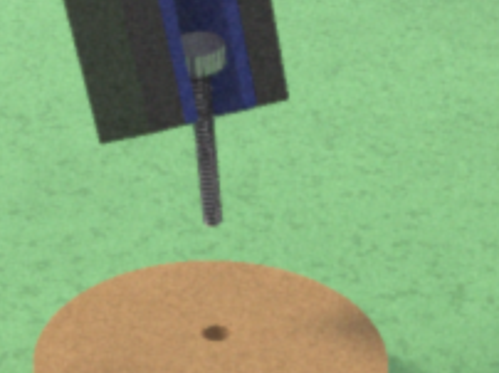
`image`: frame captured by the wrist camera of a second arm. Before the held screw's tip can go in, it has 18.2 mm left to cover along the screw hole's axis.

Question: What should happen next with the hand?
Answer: Tilt the held screw's rear end 5 deg to the right and 5 deg further from the camera, pivoting on its leading end. Move the held screw 0.8 mm nearer to the camera. Then push it straight in.

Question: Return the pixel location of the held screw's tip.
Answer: (213, 221)

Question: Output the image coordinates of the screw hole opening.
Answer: (216, 332)

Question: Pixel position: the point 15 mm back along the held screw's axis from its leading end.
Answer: (203, 121)

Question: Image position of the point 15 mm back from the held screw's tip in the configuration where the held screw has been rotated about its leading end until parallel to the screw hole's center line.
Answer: (213, 116)
